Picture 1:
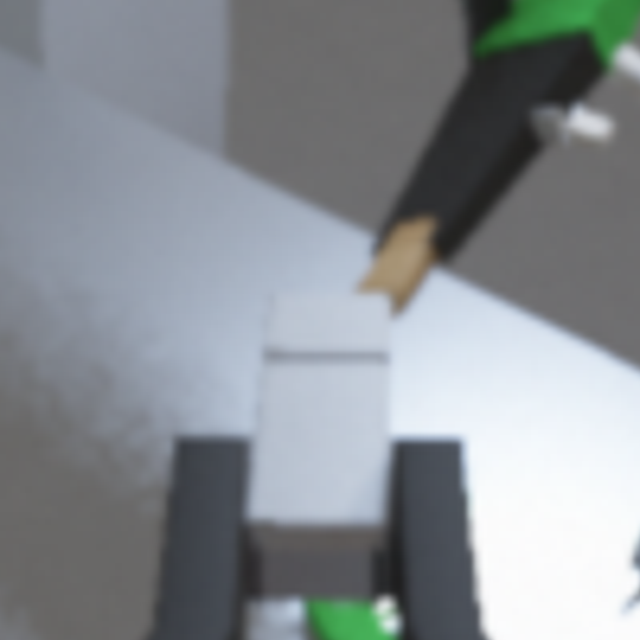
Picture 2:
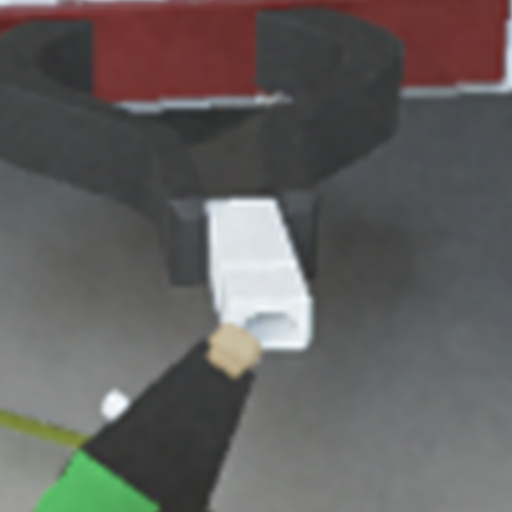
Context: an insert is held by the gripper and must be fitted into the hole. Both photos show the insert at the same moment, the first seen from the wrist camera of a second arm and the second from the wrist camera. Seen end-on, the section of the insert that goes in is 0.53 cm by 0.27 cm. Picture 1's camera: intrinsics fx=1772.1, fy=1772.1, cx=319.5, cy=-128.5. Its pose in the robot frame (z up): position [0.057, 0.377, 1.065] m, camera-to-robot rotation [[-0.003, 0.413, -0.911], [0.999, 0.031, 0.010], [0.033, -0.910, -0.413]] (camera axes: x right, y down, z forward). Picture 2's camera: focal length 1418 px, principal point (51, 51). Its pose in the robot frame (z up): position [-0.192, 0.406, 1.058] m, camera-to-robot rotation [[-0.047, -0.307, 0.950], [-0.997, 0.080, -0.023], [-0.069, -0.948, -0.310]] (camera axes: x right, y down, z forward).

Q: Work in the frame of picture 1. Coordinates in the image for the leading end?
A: (376, 306)

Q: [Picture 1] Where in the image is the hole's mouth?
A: (330, 327)

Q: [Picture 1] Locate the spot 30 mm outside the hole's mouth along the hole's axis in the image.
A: (340, 130)

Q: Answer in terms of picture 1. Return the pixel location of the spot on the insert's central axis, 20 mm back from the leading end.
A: (473, 162)

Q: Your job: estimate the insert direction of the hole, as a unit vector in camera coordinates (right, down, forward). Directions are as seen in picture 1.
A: [-0.04, 0.36, -0.93]

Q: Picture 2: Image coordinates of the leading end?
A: (241, 338)

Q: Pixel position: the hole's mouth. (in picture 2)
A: (268, 326)

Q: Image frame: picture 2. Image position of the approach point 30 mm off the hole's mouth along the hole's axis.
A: (319, 501)

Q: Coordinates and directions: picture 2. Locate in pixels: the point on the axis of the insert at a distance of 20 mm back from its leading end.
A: (184, 423)

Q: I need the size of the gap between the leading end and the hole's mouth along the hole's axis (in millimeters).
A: 3

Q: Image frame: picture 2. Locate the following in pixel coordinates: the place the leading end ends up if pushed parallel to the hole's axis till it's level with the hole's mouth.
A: (238, 326)

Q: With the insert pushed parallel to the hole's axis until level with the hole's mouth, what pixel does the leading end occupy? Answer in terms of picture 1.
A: (375, 327)

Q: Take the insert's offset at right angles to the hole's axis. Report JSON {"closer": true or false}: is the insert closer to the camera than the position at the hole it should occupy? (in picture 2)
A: {"closer": true}

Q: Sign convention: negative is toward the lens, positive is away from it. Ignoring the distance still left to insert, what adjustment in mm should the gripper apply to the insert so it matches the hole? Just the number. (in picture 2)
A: 1

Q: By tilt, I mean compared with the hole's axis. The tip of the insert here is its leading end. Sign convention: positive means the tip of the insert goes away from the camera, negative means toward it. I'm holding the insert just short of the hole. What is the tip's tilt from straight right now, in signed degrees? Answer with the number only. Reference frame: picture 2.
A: 13

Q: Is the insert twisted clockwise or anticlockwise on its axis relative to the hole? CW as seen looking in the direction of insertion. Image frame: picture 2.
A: Clockwise

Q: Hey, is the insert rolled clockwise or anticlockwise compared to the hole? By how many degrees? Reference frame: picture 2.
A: 27 degrees clockwise

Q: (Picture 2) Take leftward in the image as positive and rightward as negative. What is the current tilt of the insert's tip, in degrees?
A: -22°

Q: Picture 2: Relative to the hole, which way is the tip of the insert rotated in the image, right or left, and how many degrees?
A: Right, 22 degrees

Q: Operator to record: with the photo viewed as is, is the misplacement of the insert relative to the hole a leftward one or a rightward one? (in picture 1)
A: Rightward

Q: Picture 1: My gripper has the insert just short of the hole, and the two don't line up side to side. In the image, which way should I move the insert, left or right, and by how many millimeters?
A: Left, 3 mm
